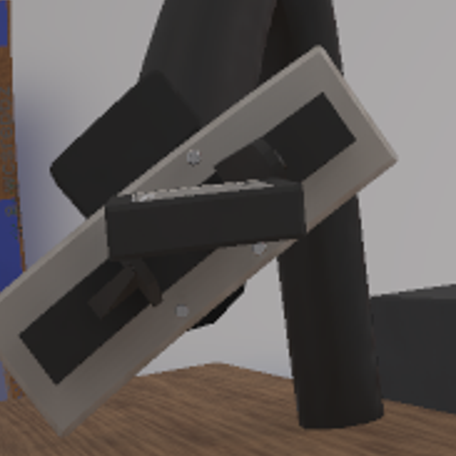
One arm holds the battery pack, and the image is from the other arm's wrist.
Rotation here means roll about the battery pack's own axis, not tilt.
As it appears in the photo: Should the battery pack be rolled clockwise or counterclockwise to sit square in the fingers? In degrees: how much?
Counterclockwise, 31 degrees

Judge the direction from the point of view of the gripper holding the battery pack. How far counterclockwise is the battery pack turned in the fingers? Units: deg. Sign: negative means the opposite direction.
31

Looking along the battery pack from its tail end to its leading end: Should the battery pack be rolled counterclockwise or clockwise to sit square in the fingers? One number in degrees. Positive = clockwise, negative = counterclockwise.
31

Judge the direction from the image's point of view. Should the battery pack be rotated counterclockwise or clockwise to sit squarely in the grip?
Counterclockwise
